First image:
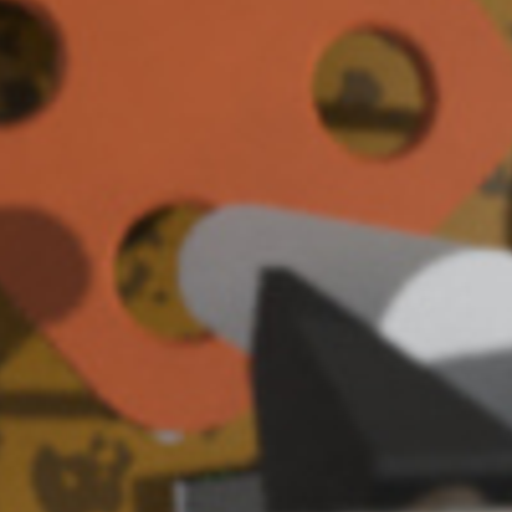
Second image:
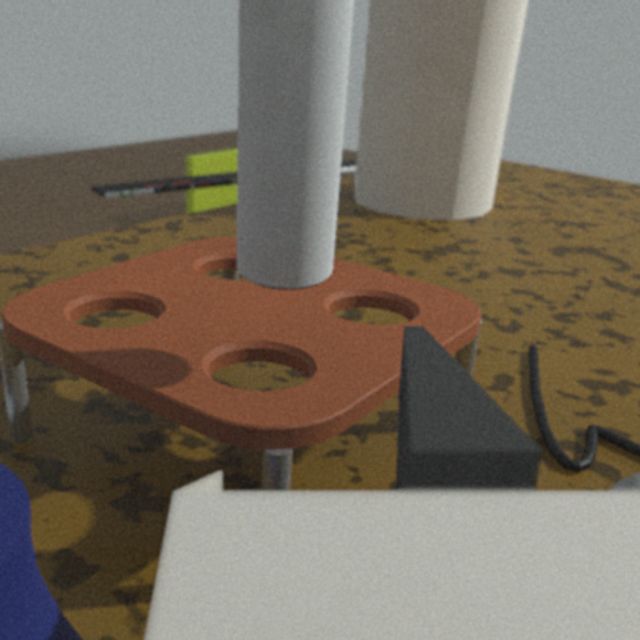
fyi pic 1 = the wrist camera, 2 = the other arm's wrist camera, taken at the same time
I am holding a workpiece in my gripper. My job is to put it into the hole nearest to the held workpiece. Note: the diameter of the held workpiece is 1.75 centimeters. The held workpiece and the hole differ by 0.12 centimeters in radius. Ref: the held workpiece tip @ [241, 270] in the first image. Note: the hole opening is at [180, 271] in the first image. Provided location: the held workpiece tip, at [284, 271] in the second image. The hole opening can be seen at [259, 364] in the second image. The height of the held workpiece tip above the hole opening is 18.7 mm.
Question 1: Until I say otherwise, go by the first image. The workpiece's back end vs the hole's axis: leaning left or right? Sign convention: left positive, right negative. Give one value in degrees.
1
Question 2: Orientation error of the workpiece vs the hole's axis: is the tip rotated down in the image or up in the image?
up
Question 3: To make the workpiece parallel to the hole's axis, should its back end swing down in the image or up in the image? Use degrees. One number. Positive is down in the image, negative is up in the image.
-6
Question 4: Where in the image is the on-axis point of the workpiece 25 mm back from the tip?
[294, 291]
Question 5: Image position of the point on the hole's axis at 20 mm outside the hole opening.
[213, 270]
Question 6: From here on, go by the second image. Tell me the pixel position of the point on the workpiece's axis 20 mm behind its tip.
[289, 164]
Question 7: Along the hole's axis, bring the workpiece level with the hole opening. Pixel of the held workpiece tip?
[280, 362]
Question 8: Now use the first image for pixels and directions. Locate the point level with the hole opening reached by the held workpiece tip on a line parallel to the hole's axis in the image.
[207, 270]
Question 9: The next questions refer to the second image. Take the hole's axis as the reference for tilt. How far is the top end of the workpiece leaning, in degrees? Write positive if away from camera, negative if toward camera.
-6°
